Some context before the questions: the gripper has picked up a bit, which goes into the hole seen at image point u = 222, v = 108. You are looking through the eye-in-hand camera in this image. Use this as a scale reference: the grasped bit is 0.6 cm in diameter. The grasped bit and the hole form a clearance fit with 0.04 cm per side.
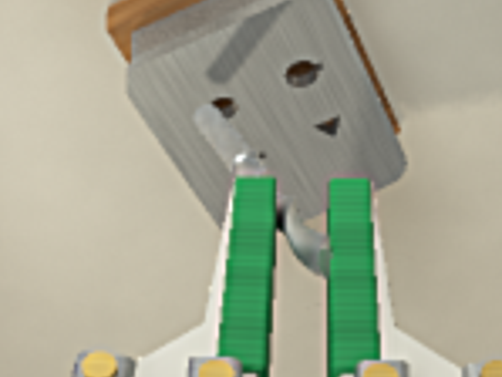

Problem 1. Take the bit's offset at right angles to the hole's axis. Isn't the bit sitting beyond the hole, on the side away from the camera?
No
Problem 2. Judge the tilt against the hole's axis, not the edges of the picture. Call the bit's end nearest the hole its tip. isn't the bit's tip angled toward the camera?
no
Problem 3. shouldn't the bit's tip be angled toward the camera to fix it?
yes
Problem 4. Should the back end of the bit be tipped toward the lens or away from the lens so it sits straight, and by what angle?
Away from the lens, 19°
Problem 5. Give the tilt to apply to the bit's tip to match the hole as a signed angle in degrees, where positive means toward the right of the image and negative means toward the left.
+11°
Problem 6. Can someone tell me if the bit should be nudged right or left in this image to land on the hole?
It should be nudged right.
